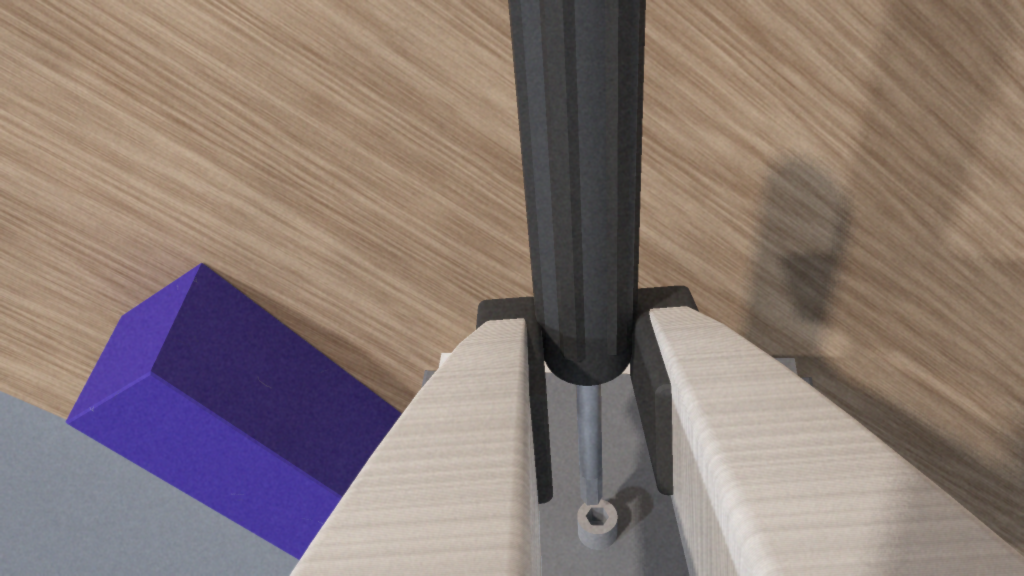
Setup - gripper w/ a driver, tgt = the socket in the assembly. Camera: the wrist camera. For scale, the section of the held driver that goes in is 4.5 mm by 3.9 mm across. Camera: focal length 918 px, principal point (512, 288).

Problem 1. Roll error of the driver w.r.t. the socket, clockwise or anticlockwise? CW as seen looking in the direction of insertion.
anticlockwise

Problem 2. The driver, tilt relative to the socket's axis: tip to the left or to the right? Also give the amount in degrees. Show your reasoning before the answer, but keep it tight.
Tip at (591, 497)
50 mm back along its center line: (586, 335)
If it were straight, that would be at (586, 335)
The difference has a component of 0.0 px to the right
At about 5.93 px/mm, that's 0.0 / 5.93 = 0.0 mm
Its tail end leans asin(0.0 / 50) = 0° that way
Answer: 0 degrees
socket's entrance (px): (597, 516)
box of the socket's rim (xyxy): [586, 507, 608, 525]
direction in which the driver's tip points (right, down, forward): [0.08, 0.71, 0.70]
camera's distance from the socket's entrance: 20.2 cm
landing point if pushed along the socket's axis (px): (592, 516)
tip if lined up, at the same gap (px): (596, 497)
